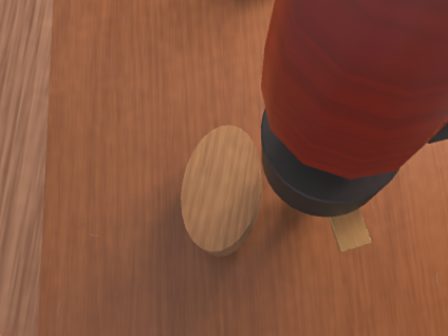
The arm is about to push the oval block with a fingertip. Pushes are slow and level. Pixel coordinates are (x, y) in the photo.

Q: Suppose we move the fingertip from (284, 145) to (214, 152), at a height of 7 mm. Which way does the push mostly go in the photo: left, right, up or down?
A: left

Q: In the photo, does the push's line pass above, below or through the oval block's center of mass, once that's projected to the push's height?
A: Above it

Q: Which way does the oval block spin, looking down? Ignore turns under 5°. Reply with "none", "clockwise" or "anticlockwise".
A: anticlockwise
